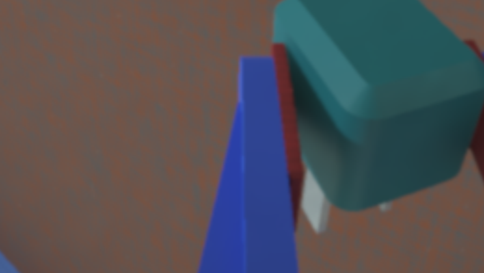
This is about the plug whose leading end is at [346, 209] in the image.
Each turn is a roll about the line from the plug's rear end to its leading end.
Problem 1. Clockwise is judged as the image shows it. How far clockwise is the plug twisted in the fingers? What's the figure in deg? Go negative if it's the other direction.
-18

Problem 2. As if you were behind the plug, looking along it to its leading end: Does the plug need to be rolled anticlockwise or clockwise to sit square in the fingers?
clockwise

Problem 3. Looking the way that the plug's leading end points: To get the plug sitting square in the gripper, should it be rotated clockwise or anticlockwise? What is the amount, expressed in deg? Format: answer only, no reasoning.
clockwise, 18 deg
